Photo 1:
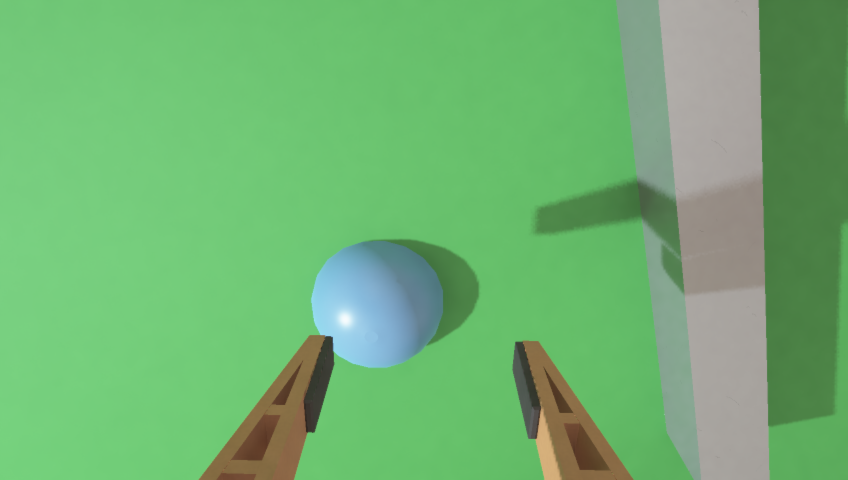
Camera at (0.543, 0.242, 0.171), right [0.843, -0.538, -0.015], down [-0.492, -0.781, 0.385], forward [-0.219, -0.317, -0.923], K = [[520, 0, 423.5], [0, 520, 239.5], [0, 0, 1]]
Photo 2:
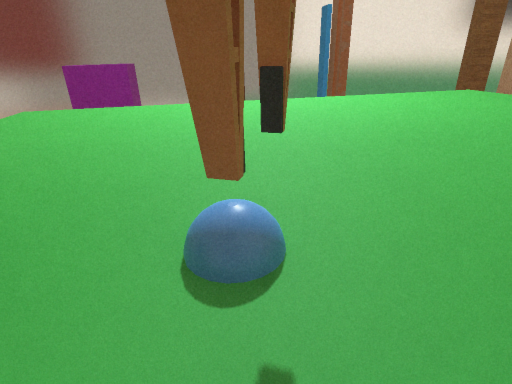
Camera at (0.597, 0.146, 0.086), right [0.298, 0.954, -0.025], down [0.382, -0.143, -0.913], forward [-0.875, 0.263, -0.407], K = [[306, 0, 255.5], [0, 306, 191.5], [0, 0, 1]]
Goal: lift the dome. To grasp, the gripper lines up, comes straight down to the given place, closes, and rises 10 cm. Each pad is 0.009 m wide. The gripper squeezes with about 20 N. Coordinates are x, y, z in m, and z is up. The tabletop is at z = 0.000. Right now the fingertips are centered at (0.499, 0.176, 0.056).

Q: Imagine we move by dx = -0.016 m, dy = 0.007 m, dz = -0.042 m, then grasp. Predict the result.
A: It slips out of the fingers as they lift.
